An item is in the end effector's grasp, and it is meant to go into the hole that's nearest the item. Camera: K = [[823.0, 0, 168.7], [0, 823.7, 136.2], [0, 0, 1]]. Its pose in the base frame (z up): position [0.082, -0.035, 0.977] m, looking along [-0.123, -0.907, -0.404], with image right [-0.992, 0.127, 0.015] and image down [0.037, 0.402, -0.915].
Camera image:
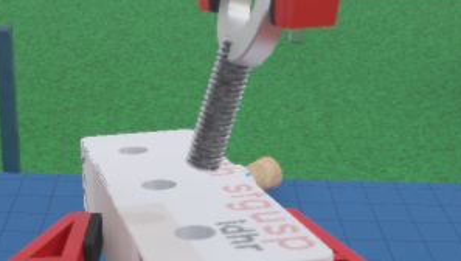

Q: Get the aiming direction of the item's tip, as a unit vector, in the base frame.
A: [0.26, 0.04, -0.97]
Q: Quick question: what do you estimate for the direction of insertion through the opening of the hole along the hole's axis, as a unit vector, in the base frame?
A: [-0.02, 0.18, -0.98]
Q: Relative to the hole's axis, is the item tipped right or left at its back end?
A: right
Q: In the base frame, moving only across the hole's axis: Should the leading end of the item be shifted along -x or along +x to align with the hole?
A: +x
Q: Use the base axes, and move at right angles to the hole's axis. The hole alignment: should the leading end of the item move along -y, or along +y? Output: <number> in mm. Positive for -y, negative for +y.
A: -6
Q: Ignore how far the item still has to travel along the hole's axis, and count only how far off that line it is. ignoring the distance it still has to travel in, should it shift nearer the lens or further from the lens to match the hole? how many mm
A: nearer the lens, 7 mm
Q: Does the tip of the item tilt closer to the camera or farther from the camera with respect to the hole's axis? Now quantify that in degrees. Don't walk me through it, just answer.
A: 5° farther
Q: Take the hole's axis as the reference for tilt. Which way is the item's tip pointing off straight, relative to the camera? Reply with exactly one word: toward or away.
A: away
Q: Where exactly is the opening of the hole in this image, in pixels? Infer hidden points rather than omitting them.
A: (194, 232)
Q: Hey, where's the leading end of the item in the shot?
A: (202, 165)
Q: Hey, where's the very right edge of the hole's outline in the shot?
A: (216, 232)
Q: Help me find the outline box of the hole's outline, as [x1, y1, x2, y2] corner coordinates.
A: [173, 225, 216, 240]
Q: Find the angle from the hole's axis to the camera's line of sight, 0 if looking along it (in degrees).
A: 70
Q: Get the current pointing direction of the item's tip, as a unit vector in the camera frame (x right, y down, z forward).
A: [-0.26, 0.91, 0.32]
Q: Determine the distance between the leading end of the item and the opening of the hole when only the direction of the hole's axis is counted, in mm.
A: 9
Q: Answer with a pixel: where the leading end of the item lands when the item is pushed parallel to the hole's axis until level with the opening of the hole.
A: (202, 218)
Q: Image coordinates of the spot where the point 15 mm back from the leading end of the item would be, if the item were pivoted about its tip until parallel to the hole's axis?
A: (200, 74)
